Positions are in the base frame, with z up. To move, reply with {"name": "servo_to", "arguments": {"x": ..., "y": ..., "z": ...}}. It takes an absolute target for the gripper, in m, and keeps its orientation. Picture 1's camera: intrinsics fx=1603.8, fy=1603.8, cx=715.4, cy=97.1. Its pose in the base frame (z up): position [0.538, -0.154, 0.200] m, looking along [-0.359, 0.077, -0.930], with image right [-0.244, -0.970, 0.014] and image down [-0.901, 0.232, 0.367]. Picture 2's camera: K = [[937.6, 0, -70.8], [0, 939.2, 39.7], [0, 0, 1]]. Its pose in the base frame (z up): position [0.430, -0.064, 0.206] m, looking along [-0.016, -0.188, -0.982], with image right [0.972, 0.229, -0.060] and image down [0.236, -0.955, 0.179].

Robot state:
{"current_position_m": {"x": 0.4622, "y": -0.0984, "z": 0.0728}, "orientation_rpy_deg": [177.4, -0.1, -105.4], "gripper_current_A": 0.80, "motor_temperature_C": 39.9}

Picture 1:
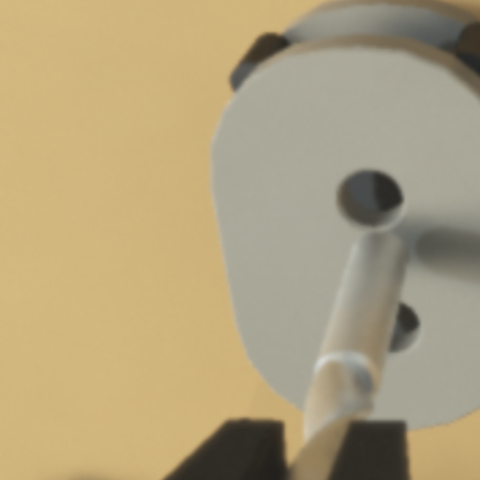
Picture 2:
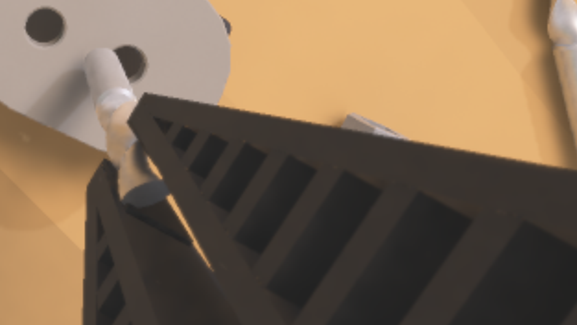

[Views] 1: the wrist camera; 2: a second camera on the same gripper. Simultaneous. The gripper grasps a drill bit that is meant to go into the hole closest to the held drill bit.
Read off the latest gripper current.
0.80 A
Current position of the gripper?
{"x": 0.4622, "y": -0.0984, "z": 0.0728}
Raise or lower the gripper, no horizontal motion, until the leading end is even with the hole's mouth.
{"name": "servo_to", "arguments": {"x": 0.4622, "y": -0.0984, "z": 0.0688}}
